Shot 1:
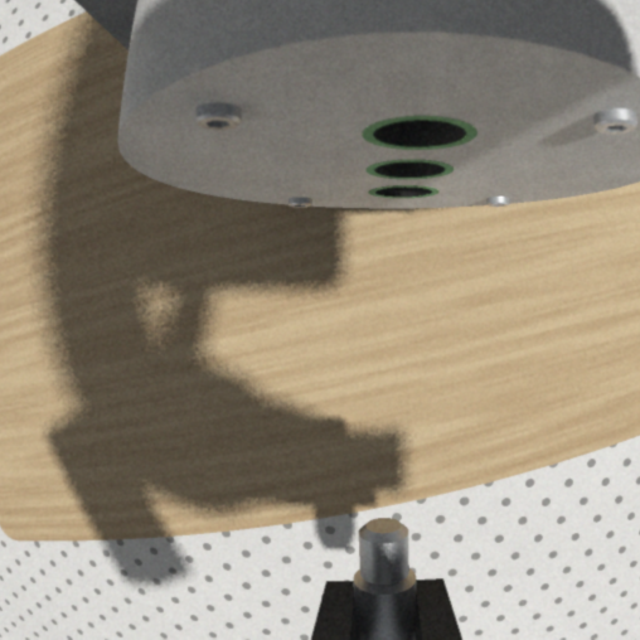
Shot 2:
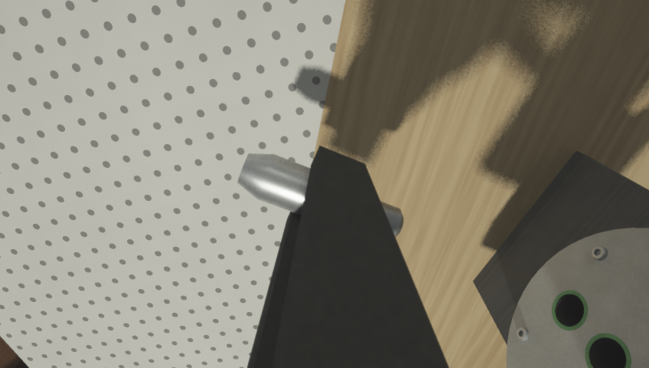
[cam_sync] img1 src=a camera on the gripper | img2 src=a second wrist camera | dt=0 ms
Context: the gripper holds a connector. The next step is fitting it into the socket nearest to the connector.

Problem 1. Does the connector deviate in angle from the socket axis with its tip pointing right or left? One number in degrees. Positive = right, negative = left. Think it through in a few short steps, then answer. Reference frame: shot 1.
Tip at (383, 525)
30 mm back along its center line: (385, 629)
If it were straight, that would be at (384, 628)
The difference has a component of 1.8 px right
At about 4.2 px/mm, that's 1.8 / 4.2 = 0.4 mm
Its rear end leans asin(0.4 / 30) = 1° that way, so its tip points left
Final answer: -1
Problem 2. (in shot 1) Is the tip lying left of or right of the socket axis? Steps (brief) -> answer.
Tip at (383, 525), socket at (403, 192)
Gap along the axis ≈ 69.7 mm
Pushed straight in, it lands at (381, 194)
Its miss has a component of 22.8 px left
Scale that way ≈ 5.08 px/mm
Offset = 22.8 / 5.08 = 4.5 mm
Final answer: left
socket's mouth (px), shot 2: (569, 309)
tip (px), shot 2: (397, 226)
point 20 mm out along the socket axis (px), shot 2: (521, 291)
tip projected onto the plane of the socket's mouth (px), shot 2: (573, 296)
